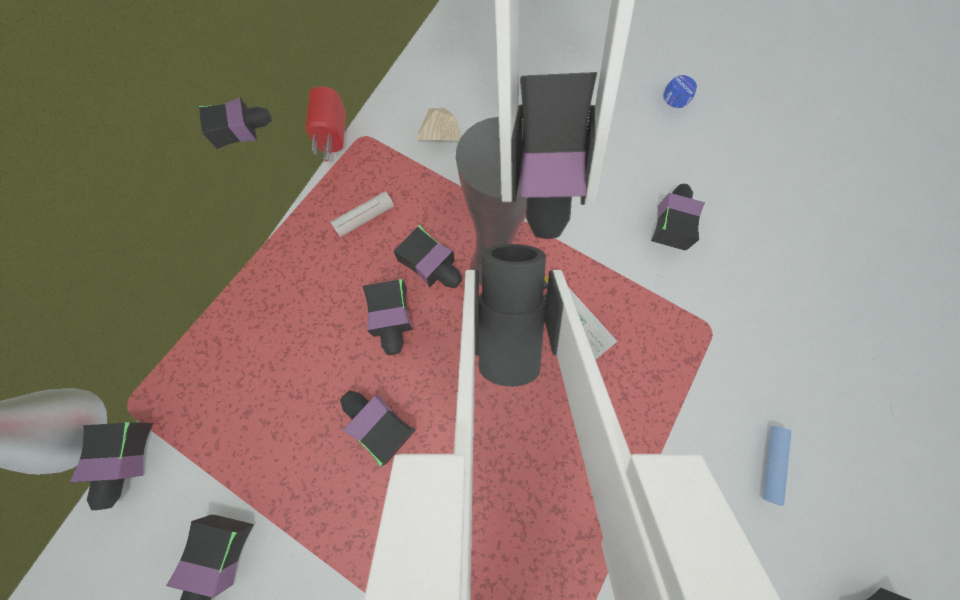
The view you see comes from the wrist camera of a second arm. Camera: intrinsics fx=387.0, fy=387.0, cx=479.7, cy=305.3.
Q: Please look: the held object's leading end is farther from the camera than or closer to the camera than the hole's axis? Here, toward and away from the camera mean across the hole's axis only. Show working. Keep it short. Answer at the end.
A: Tip at [547, 234], hole at [514, 253]
Gap along the axis ≈ 5.2 mm
Pushed straight in, it lands at [546, 247]
Its miss has a component of 8.0 px farther from the camera
Scale that way ≈ 0.82 px/mm
Offset = 8.0 / 0.82 = 9.8 mm
=> farther
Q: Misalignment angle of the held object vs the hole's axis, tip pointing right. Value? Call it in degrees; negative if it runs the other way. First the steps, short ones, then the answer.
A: Tip at [547, 234]
50 mm back along its center line: [553, 93]
If it were straight, that would be at [558, 93]
The difference has a component of 5.2 px left
At about 2.96 px/mm, that's 5.2 / 2.96 = 1.8 mm
Its back end leans asin(1.8 / 50) = 2° that way, so its tip points right
=> 2
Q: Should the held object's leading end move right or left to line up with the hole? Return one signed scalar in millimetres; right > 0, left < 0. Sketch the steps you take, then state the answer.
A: Tip at [547, 234], hole at [514, 253]
Gap along the axis ≈ 5.2 mm
Pushed straight in, it lands at [546, 247]
Its miss has a component of 31.6 px right
Scale that way ≈ 2.52 px/mm
Offset = 31.6 / 2.52 = 12.5 mm
=> -12.5
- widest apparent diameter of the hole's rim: 46 px
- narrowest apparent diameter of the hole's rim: 16 px
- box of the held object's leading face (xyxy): [534, 230, 560, 239]
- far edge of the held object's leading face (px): [547, 230]
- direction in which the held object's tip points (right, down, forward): [0.04, 0.87, 0.48]
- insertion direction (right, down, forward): [0.00, 0.89, 0.46]
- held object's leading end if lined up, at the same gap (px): [514, 240]
